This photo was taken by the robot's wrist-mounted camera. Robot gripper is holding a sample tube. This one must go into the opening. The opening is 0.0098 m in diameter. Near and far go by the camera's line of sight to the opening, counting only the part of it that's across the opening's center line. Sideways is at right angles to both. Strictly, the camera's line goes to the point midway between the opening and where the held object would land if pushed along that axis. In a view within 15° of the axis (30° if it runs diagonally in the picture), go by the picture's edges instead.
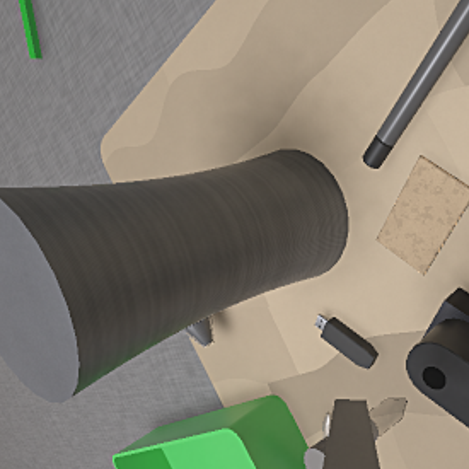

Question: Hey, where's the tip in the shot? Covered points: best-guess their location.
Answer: [404, 400]

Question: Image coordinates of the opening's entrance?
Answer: [434, 378]

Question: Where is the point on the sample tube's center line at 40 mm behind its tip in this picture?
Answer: [330, 456]

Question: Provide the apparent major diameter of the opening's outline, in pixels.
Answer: 27 px

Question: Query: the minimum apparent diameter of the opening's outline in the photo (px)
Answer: 20 px

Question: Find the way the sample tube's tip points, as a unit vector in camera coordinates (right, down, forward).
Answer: [0.62, -0.21, 0.76]

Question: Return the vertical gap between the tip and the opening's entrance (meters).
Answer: 0.0194 m

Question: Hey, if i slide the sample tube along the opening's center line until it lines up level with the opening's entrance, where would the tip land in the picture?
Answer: [427, 375]

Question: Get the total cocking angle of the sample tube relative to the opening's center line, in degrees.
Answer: 7°
